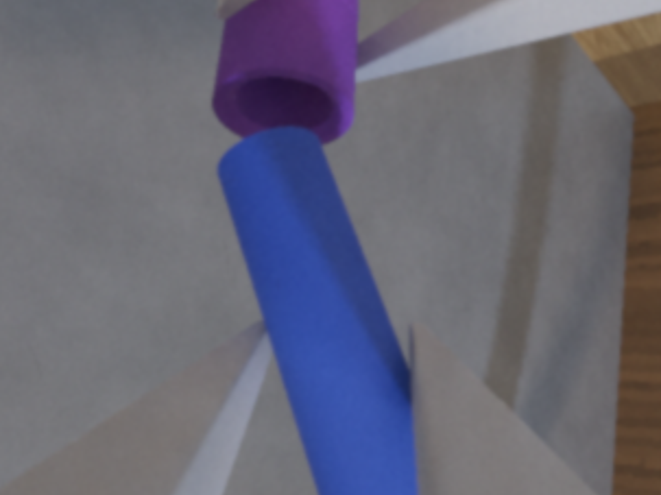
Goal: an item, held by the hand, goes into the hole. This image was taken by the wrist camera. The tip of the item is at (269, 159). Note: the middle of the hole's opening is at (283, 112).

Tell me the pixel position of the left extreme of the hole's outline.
(233, 106)

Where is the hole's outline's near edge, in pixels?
(286, 83)

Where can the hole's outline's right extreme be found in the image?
(332, 118)

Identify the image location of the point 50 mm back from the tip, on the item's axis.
(357, 405)

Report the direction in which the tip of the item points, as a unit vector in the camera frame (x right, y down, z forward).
[-0.36, -0.84, 0.40]

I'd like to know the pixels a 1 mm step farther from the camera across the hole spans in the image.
2.6

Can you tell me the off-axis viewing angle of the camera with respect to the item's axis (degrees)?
60°

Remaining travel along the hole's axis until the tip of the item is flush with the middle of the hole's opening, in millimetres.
15.8 mm

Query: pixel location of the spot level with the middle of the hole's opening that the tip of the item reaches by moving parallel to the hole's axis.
(277, 92)

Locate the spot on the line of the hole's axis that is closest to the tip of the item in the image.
(277, 176)

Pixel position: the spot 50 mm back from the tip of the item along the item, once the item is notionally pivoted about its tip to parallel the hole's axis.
(240, 424)

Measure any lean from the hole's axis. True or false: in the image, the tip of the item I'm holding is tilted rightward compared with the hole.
False

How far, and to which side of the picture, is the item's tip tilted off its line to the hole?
22° to the left

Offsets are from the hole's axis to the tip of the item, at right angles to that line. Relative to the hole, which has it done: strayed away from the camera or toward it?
toward

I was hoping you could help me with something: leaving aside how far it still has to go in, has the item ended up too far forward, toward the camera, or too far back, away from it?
forward
